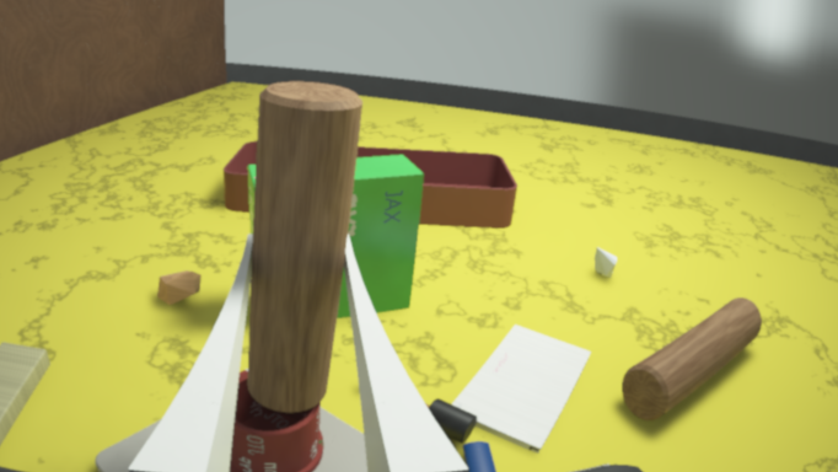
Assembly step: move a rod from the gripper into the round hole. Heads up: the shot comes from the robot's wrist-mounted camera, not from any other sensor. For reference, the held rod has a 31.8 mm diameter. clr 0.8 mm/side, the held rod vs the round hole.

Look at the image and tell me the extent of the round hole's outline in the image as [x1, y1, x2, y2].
[227, 370, 310, 427]
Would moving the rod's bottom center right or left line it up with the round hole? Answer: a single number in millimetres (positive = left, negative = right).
7.4
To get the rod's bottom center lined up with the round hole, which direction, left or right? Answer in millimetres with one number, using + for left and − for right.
7.4
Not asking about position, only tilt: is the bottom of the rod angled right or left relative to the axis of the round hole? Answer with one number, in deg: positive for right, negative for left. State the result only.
-4
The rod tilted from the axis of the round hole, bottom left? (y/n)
Yes
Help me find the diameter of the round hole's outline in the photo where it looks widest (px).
83
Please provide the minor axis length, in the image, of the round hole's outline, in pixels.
57
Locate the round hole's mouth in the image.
(269, 397)
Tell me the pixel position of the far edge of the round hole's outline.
(268, 370)
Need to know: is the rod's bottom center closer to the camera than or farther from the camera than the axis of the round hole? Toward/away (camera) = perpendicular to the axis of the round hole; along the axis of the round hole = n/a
Farther
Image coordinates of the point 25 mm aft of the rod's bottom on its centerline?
(291, 340)
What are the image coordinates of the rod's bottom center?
(287, 387)
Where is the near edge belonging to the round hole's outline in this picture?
(269, 427)
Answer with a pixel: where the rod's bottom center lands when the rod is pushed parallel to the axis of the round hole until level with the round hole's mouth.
(287, 392)
